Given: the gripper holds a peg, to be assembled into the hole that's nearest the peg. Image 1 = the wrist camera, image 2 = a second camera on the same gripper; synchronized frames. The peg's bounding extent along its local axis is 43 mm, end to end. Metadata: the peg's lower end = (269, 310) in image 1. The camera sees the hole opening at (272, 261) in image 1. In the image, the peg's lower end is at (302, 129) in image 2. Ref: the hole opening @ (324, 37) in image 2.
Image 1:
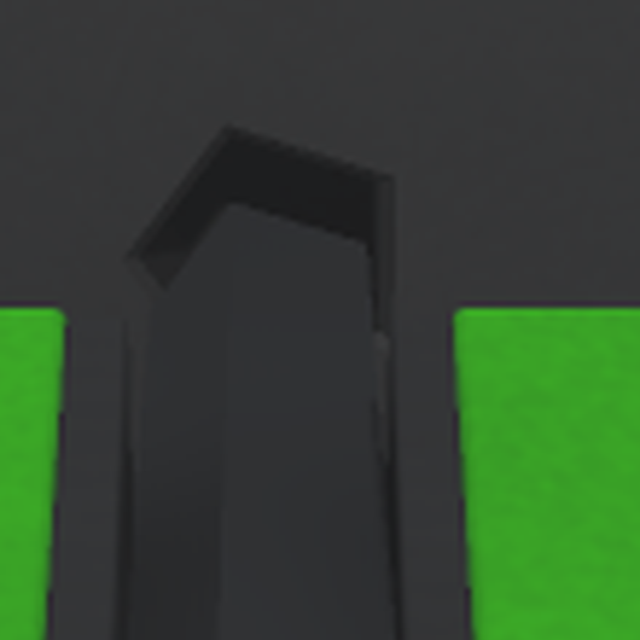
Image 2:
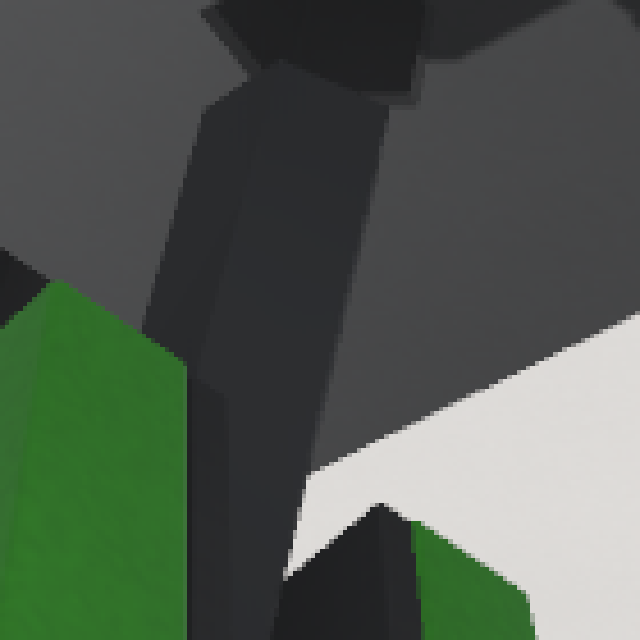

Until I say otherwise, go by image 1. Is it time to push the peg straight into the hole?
Yes. It's lined up and straight, so push it straight in.
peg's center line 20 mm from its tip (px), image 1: (269, 504)
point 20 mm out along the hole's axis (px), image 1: (273, 440)
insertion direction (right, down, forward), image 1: [0.00, -0.30, 0.95]
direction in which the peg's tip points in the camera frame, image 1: [0.00, -0.30, 0.95]
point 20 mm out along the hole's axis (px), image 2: (241, 354)
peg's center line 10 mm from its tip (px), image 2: (261, 289)
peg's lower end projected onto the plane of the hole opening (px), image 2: (325, 39)
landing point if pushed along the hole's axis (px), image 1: (269, 261)
